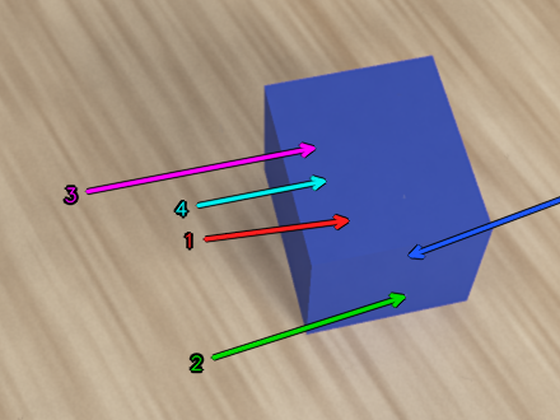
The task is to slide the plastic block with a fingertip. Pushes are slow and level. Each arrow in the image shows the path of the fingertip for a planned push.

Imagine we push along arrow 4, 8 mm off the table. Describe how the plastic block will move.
It slides, and turns clockwise by about 25° (seen from above).
